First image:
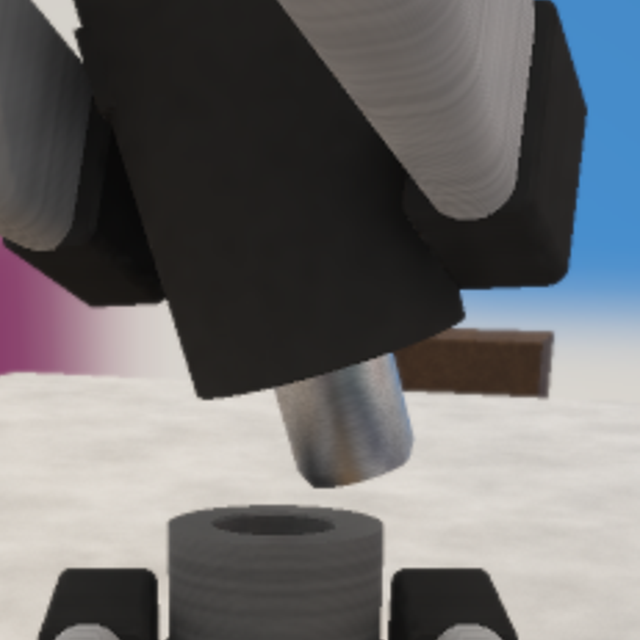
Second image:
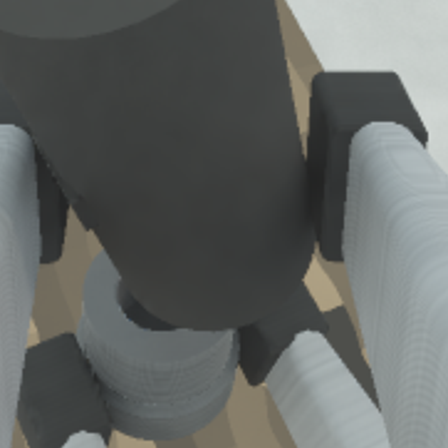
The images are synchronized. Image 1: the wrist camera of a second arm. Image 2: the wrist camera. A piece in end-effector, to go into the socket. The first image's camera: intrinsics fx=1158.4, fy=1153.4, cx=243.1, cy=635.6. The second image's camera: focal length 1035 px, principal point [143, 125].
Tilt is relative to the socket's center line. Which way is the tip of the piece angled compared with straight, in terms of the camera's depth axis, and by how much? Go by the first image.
Away from the camera, 4°
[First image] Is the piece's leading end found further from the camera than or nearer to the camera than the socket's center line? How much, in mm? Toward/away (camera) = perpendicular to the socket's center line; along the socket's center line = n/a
nearer, 4 mm
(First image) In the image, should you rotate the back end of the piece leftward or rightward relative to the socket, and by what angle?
Rightward, 17°
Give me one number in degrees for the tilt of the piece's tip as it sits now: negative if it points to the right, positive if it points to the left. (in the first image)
-17°
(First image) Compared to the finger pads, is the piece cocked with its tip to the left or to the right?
right
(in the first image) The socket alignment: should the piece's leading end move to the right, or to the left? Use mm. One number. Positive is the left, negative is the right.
9
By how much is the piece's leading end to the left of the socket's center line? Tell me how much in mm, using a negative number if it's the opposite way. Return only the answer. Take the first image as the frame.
-9
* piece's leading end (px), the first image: [360, 471]
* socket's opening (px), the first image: [275, 523]
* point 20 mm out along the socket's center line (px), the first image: [277, 332]
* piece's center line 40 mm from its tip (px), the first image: [248, 60]
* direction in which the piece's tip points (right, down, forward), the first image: [0.29, 0.91, 0.31]
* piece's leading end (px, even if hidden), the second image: [227, 269]
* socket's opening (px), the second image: [160, 291]
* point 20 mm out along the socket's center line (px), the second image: [165, 211]
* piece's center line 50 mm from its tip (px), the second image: [155, 80]
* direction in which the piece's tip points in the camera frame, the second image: [0.22, 0.51, 0.83]
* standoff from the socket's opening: 6 mm
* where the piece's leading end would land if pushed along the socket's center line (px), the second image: [224, 292]
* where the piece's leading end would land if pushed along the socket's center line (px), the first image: [358, 530]
